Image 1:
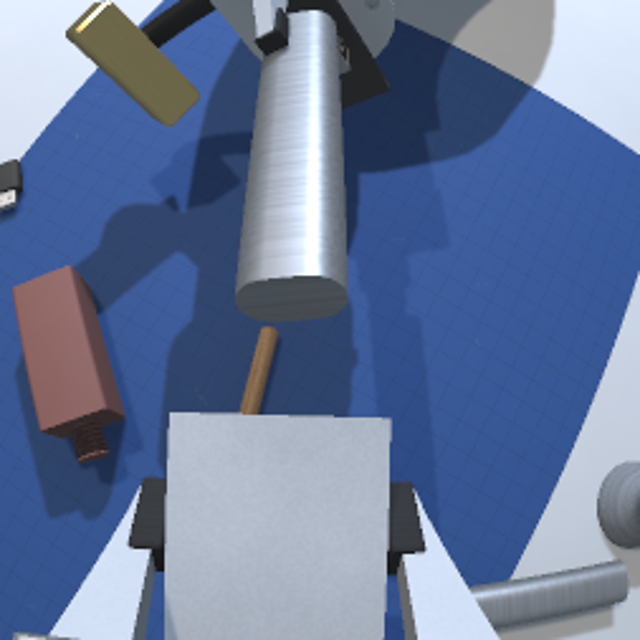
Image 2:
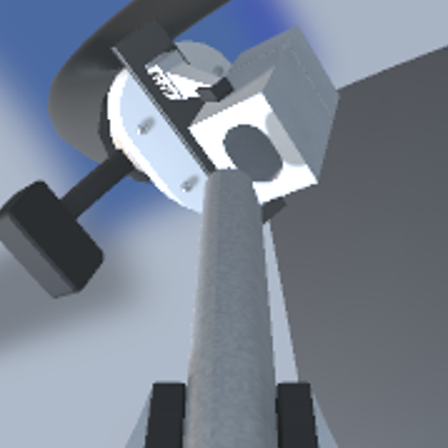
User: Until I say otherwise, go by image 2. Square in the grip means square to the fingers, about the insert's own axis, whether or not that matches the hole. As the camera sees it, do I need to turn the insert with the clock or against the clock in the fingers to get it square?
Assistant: with
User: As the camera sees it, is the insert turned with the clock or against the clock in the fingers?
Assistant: against
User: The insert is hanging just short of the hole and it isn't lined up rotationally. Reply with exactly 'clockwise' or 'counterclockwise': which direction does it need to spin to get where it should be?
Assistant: counterclockwise
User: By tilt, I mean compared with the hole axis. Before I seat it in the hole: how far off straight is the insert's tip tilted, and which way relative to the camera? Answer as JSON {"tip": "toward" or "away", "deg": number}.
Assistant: {"tip": "away", "deg": 13.4}
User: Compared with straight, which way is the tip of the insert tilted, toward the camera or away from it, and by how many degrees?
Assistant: Away from the camera, 13.4°
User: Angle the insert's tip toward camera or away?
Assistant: toward
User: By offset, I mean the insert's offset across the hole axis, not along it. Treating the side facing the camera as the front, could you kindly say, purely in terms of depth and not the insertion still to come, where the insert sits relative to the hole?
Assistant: Behind it
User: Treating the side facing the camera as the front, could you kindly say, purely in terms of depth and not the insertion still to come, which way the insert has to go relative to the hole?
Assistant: Toward the front
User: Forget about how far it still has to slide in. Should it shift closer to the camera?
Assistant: Yes
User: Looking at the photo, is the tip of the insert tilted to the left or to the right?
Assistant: To the left.
